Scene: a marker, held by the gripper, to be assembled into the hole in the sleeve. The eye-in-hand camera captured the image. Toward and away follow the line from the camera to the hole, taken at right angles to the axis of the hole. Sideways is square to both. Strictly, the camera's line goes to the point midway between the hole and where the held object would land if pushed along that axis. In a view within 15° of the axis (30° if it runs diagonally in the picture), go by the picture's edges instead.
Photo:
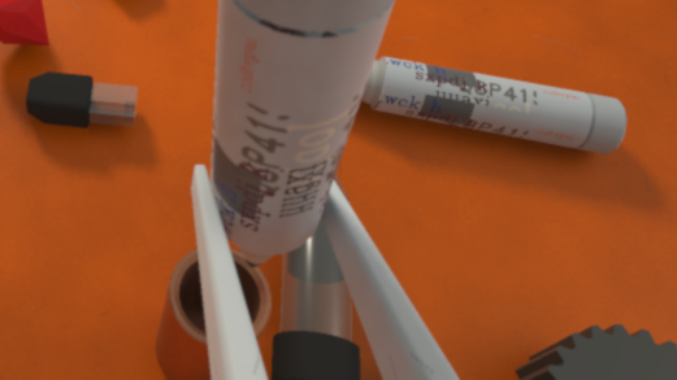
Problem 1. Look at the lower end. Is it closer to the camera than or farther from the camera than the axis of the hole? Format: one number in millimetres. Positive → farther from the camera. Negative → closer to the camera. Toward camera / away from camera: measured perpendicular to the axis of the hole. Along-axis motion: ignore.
-0.4
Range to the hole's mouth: 18.6 cm
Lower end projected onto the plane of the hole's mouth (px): x=233, y=303
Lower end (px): x=252, y=263
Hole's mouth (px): x=220, y=294
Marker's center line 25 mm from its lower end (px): x=262, y=212
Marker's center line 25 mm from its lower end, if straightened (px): x=277, y=212
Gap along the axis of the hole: 26.2 mm
